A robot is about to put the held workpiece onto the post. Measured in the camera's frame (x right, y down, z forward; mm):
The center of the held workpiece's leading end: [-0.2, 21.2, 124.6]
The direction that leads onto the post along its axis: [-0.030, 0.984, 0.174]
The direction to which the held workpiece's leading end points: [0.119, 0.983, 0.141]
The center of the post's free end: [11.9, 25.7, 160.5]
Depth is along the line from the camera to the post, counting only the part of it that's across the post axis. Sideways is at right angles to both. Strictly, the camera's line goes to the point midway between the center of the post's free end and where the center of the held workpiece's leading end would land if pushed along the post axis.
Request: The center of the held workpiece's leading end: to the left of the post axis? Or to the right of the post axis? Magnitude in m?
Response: 0.0106 m left
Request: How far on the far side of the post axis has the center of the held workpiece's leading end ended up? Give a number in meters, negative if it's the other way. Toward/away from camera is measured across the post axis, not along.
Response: -0.0352
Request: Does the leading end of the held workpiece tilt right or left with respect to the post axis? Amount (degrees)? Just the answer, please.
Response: 9 degrees right
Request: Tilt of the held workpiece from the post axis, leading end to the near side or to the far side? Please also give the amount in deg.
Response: 1 degree to the near side
